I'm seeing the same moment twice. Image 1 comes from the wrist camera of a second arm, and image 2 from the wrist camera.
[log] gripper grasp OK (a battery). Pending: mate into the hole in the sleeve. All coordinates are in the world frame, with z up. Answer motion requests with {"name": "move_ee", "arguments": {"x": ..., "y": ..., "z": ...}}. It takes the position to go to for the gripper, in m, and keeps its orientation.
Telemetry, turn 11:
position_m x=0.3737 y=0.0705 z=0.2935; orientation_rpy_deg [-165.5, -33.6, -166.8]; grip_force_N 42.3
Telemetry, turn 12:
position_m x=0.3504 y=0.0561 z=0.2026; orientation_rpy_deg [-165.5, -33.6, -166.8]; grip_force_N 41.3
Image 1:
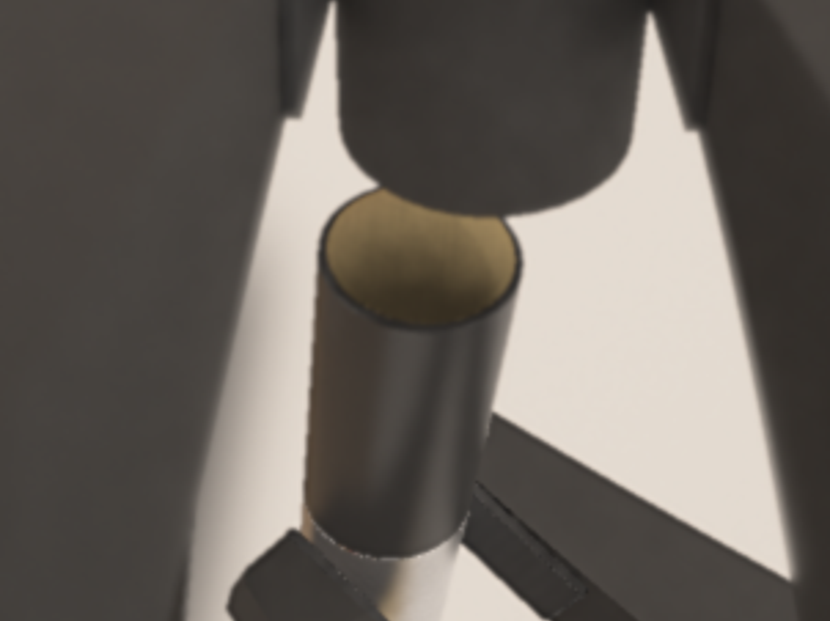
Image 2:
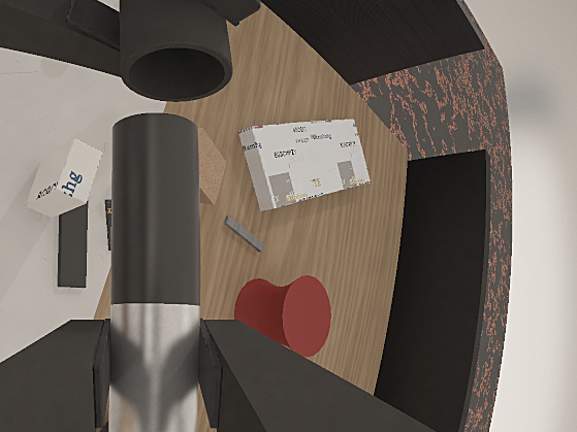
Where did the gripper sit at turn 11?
x=0.3737 y=0.0705 z=0.2935
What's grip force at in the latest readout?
41.3 N
